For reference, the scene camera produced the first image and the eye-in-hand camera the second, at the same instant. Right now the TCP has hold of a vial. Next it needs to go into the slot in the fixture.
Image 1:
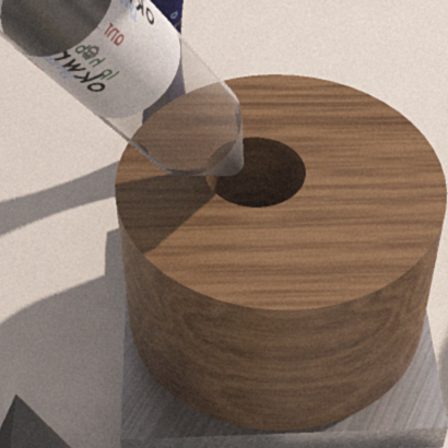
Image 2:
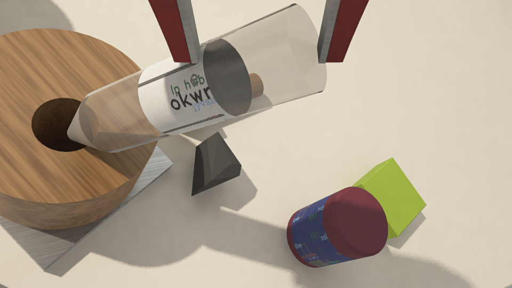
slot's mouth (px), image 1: [255, 171]
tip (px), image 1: [232, 164]
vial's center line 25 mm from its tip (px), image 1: [193, 127]
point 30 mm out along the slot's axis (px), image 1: [257, 89]
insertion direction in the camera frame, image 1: [-0.05, 0.66, 0.75]
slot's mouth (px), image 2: [66, 124]
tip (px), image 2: [74, 133]
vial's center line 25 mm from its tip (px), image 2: [108, 121]
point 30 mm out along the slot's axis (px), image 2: [67, 92]
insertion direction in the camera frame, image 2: [-0.44, 0.39, 0.81]
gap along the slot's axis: 2.0 mm
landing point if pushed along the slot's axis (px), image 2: [74, 135]
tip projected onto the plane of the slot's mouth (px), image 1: [232, 169]
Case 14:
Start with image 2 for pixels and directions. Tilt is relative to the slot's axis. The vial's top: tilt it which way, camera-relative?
Away from the camera.
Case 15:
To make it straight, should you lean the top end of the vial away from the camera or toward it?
away
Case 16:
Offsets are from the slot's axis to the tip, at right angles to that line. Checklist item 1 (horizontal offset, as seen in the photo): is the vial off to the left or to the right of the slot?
Right
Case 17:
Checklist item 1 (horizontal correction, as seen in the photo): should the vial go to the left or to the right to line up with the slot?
Left
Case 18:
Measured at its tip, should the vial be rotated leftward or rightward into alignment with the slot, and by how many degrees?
Rightward, 30.7°
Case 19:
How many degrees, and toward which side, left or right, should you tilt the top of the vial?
30.7 degrees, left
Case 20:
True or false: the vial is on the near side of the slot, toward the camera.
True
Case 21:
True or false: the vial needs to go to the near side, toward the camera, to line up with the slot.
False
